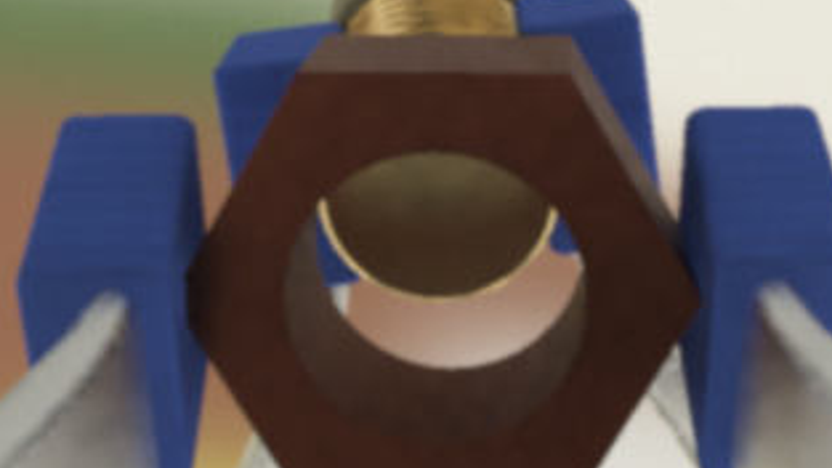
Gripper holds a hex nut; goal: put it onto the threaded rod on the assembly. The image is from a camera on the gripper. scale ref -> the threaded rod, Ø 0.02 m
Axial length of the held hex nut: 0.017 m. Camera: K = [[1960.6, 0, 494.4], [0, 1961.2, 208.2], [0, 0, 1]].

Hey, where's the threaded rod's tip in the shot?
(438, 193)
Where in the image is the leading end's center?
(449, 239)
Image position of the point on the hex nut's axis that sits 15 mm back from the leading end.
(437, 293)
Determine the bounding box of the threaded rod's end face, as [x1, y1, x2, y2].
[324, 84, 552, 297]
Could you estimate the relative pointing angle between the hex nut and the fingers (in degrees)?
21°
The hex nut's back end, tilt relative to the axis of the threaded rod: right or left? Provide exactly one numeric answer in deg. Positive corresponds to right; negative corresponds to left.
-4
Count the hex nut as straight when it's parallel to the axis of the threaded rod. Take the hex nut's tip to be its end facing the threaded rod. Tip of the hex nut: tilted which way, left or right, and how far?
4° to the right
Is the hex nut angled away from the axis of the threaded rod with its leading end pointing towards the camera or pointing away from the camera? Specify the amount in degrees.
away, 8°
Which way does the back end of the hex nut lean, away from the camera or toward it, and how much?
Toward the camera, 8 degrees.
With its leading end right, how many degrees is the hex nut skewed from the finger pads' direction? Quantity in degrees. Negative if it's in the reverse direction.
4
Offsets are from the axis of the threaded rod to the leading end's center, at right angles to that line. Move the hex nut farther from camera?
No
